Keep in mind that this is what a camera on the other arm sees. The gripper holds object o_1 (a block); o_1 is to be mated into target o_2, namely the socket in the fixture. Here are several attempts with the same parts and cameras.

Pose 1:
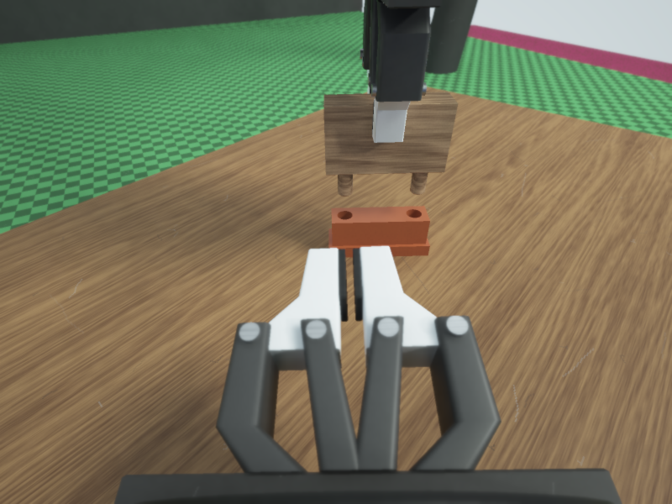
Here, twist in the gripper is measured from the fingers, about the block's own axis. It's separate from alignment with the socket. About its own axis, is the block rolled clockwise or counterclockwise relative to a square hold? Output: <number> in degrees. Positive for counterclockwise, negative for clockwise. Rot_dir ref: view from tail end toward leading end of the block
0
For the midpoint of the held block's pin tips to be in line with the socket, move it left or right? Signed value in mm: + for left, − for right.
0.0
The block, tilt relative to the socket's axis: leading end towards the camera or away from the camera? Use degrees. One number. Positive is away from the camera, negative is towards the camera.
0
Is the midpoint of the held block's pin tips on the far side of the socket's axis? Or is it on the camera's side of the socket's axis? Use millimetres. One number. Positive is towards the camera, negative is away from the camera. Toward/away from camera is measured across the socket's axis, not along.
0.0
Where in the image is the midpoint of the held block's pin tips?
(381, 192)
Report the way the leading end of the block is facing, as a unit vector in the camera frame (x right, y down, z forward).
[0.02, 0.77, 0.64]
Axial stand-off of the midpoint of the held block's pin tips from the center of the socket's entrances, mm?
14.5 mm

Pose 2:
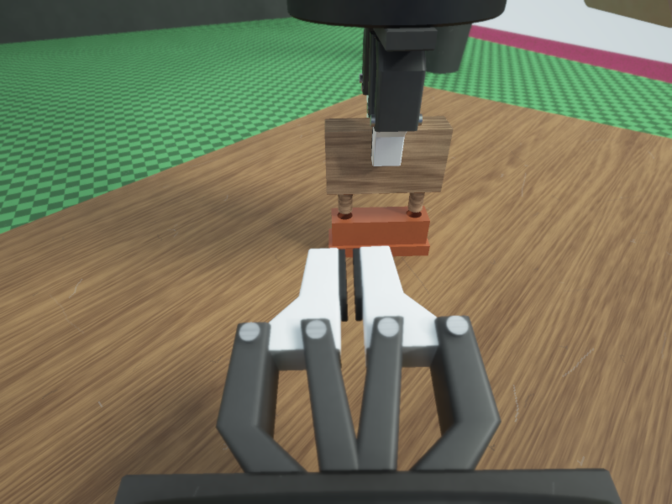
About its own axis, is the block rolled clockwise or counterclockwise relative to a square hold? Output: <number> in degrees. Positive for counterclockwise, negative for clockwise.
0
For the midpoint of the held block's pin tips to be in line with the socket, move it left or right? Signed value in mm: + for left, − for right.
+0.1
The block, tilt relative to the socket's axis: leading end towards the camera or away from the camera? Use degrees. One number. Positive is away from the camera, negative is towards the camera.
0
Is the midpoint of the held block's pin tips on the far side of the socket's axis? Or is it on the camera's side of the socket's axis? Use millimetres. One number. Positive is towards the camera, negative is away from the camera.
0.0
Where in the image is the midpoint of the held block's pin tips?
(379, 210)
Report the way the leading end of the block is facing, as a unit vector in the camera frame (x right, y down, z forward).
[0.02, 0.77, 0.64]
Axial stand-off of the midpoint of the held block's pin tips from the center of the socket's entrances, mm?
3.0 mm

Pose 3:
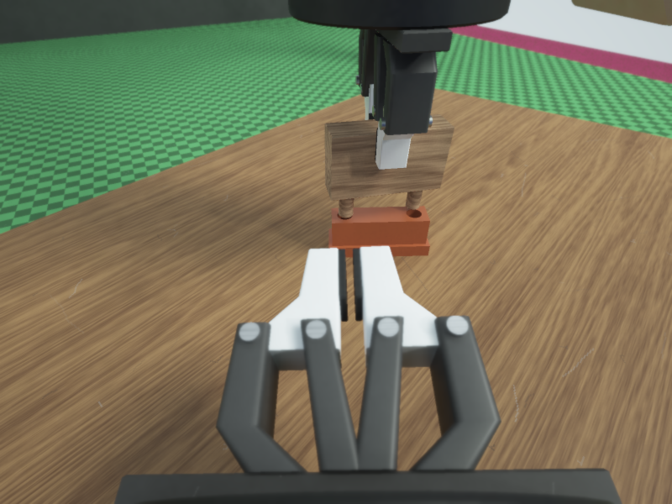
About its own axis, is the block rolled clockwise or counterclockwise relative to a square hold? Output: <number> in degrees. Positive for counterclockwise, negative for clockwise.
+6
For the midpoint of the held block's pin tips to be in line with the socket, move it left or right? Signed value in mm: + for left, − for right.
-0.1
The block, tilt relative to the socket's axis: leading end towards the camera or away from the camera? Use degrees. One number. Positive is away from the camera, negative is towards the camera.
+2
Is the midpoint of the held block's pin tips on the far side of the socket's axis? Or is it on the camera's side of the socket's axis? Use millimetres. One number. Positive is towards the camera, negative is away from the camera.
-0.2
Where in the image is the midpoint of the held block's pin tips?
(379, 210)
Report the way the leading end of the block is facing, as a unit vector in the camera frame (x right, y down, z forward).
[-0.01, 0.75, 0.67]
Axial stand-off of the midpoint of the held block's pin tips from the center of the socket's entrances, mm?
2.7 mm

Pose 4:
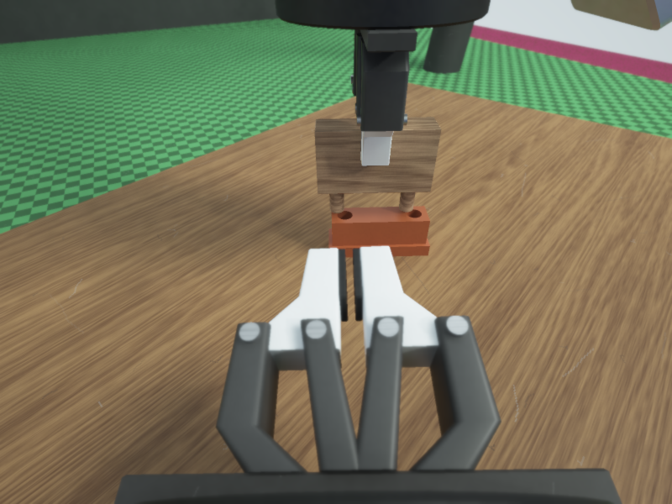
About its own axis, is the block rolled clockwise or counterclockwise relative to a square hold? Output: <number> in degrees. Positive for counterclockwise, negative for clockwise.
0
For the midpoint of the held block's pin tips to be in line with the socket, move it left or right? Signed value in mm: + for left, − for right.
-4.8
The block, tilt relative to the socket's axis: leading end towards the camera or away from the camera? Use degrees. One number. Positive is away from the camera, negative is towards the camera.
0
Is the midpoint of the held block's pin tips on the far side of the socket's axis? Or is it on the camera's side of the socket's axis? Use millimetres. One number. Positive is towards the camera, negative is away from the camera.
-1.7
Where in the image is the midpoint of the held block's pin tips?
(371, 209)
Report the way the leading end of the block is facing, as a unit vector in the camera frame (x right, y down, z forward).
[0.02, 0.77, 0.64]
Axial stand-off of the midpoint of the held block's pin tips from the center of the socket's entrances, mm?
1.8 mm

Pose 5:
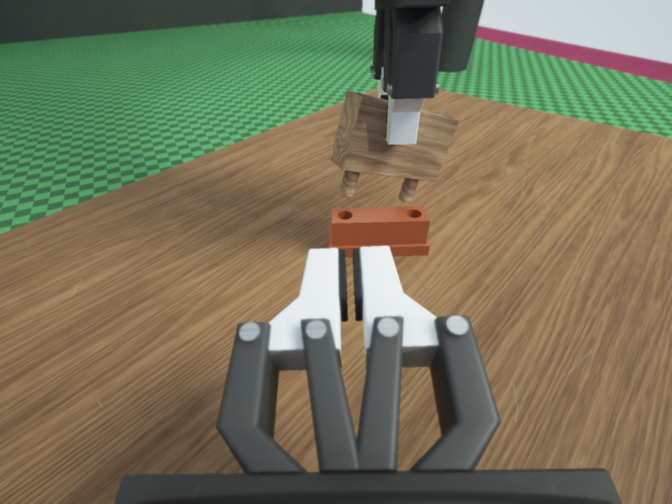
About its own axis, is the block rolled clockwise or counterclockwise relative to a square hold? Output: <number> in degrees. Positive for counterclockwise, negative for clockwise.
+22
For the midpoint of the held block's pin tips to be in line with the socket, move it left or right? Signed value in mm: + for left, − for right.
-2.4
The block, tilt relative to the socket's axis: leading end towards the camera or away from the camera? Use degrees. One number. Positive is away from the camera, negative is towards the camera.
-14
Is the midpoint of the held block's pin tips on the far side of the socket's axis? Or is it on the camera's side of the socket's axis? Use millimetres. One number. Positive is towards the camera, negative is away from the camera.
-1.8
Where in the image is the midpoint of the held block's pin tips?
(376, 197)
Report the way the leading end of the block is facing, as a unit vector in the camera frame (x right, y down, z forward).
[-0.24, 0.86, 0.45]
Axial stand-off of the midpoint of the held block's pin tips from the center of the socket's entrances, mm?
9.7 mm

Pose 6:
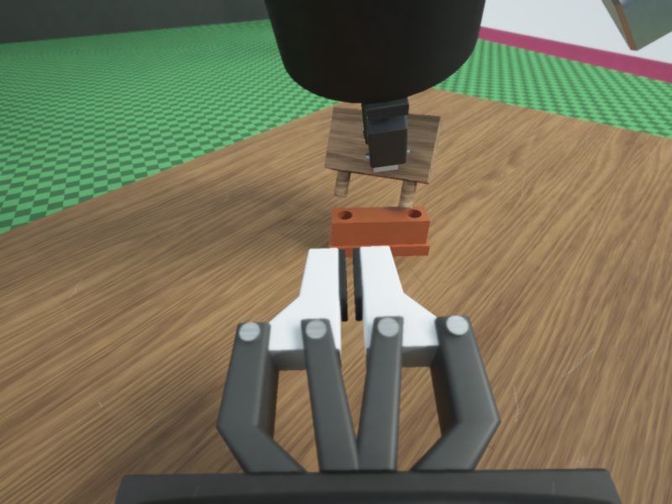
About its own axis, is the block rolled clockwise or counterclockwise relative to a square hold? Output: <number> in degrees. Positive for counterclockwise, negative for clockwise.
-36
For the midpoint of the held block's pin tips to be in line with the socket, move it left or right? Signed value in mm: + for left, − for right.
-4.9
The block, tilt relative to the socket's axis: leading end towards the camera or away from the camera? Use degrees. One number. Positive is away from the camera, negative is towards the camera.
-31
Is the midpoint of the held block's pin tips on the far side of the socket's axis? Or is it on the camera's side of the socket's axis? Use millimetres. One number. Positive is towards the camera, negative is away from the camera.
-8.5
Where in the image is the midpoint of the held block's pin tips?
(371, 202)
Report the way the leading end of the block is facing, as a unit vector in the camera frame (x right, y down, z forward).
[-0.16, 0.97, 0.17]
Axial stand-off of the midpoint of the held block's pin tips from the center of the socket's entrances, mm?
2.4 mm

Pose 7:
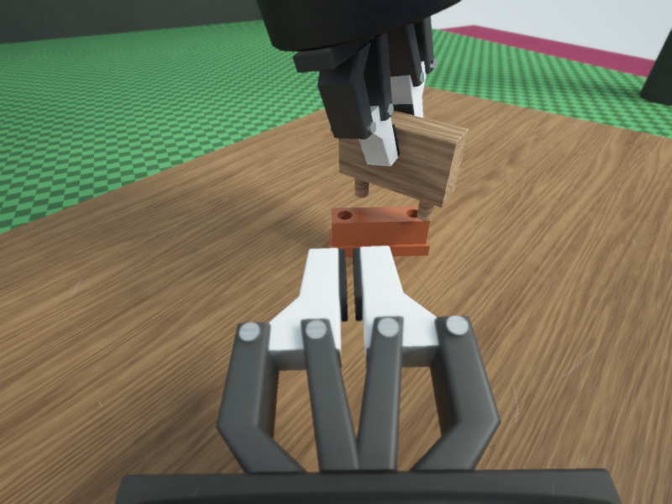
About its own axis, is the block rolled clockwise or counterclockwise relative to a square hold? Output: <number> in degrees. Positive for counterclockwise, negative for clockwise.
-1
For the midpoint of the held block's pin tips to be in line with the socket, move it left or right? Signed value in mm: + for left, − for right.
+6.5
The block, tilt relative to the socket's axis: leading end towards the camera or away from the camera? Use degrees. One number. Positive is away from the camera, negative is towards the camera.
+4
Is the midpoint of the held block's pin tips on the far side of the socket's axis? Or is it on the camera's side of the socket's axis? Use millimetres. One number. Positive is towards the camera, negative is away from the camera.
-1.6
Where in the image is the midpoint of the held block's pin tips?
(391, 205)
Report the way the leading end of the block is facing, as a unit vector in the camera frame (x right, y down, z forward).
[0.03, 0.72, 0.70]
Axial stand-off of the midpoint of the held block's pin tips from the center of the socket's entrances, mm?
5.6 mm

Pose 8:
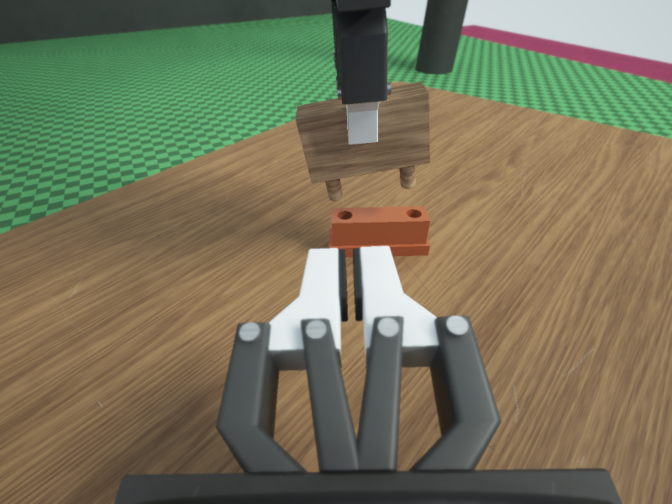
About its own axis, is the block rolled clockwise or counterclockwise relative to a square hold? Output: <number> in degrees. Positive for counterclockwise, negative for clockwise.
0
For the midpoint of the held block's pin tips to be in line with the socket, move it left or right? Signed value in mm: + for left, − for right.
-5.1
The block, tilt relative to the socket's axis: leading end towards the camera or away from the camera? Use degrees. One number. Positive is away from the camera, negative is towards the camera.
+1
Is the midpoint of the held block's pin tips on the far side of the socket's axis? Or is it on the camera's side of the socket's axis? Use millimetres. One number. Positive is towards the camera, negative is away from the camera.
+0.8
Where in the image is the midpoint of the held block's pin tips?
(371, 191)
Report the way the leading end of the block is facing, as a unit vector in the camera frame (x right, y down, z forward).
[0.18, 0.75, 0.63]
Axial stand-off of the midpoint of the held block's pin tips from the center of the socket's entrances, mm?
15.1 mm
